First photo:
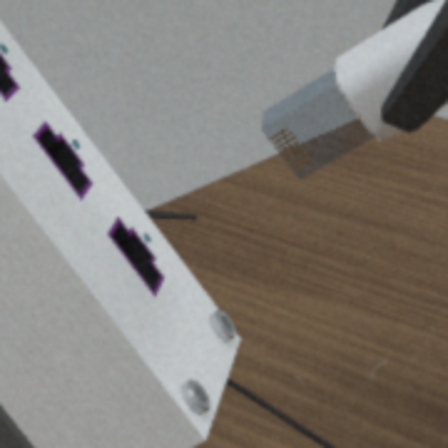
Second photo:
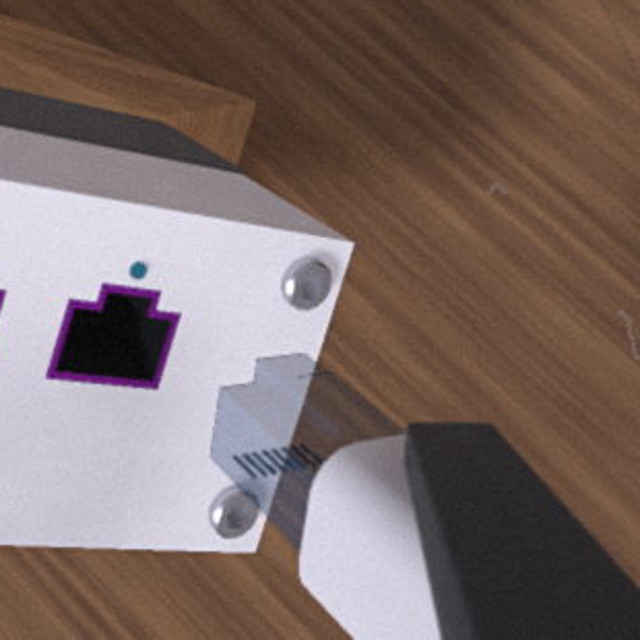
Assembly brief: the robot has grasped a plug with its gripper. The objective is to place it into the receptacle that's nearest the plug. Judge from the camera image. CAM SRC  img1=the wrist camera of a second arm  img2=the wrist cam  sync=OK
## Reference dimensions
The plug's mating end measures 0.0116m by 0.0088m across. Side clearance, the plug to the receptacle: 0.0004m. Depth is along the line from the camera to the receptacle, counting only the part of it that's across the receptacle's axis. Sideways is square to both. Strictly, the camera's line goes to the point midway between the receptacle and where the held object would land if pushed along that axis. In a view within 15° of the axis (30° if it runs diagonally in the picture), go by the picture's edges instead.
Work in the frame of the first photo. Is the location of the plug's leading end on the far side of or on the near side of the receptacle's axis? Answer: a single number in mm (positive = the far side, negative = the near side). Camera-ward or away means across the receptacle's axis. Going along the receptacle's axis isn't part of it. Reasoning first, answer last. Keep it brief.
The first photo: tip at (280, 146), receptacle at (136, 256)
The second photo: tip at (270, 412), receptacle at (114, 345)
Let g be the gap along the axis, d the offset away from the first photo's camera, and s the offset downward in the first photo
s ≈ -2.6 mm
In the first photo it looks 30.5 mm out along the axis: 0.92 g + 0.38 d = 30.5
In the second photo it looks 5.4 mm across the axis (right is positive): 0.93 d + 0.36 s = 5.4
Solving: g = 30.3 mm, d = 6.8 mm
Answer: 6.8
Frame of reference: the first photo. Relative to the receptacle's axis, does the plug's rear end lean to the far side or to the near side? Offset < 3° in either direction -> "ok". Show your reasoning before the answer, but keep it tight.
Tip at (280, 146)
20 mm back along its center line: (384, 85)
If it were straight, that would be at (382, 80)
The difference has a component of 0.4 px to the near side
At about 1.25 px/mm, that's 0.4 / 1.25 = 0.3 mm
Its rear end leans asin(0.3 / 20) = 1° that way, so its tip points to the far side
Answer: ok
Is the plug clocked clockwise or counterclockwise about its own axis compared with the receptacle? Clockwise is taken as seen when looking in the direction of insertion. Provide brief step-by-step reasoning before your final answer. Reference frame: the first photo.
Across its tip, its midline runs from (260, 121) to (299, 171)
Matched to the receptacle, that would run from (261, 118) to (299, 173)
So it's rolled about 12° counterclockwise
Answer: Counterclockwise
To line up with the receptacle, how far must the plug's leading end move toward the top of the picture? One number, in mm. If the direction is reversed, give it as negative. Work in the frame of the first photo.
-2.6
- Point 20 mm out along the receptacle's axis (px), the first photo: (229, 197)
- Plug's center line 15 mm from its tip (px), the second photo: (375, 507)
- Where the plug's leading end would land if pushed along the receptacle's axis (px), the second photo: (124, 281)
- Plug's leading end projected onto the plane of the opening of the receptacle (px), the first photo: (140, 236)
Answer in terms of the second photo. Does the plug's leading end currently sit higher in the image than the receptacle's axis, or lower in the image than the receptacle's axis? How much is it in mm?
5.6 mm higher
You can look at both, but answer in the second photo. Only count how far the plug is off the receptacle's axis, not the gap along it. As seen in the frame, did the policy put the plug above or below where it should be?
Above
